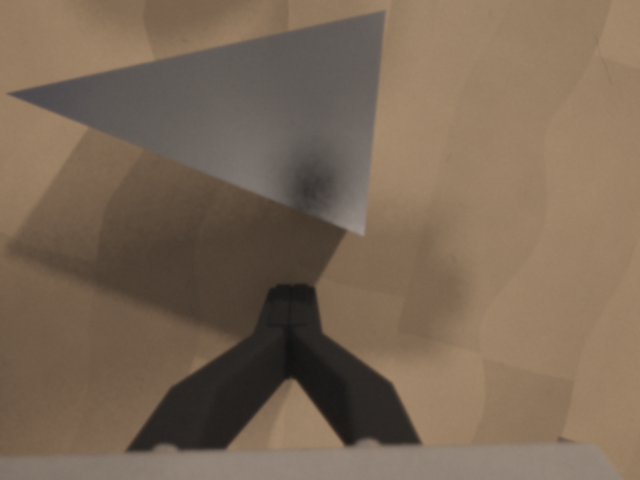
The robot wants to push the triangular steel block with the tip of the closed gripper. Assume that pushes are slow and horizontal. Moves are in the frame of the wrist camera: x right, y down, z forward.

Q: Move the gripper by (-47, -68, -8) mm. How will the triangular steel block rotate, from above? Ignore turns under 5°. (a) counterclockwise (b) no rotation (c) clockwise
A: c
